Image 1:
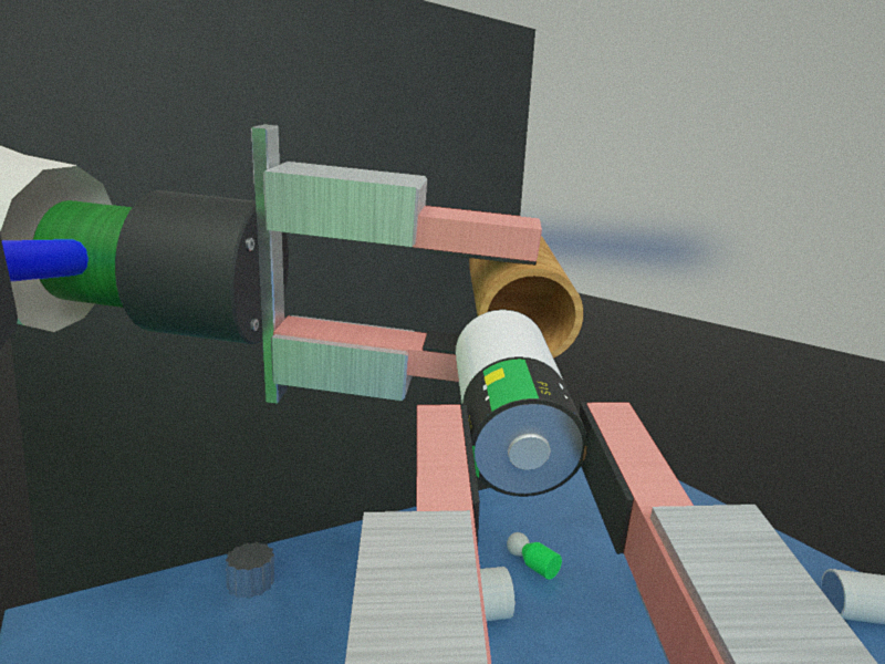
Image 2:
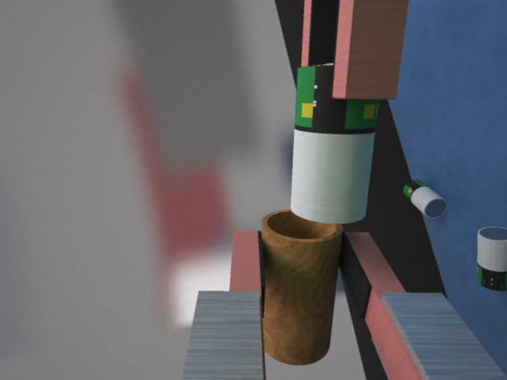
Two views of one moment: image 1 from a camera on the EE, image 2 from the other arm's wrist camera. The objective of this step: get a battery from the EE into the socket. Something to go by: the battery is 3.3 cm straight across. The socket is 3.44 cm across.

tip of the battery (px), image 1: (500, 350)
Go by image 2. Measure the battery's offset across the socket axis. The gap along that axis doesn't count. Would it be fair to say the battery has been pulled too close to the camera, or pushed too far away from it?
pulled
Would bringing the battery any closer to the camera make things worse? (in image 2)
Yes
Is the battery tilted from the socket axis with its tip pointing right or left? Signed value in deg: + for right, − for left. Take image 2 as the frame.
0
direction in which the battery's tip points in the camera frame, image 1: [-0.03, -0.42, 0.91]
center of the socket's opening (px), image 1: (530, 318)
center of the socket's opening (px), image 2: (301, 223)
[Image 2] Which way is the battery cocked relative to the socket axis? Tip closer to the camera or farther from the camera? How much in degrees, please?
closer, 1°
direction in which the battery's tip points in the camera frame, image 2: [-0.01, 0.96, 0.28]
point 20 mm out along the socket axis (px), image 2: (303, 185)
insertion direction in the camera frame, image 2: [-0.01, 0.95, 0.31]
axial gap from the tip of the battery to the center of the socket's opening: 11.9 mm
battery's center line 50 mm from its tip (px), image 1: (522, 427)
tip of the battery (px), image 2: (327, 210)
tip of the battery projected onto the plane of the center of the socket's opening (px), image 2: (325, 234)
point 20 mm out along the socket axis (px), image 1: (539, 340)
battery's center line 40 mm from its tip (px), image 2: (334, 120)
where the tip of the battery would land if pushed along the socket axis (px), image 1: (496, 337)
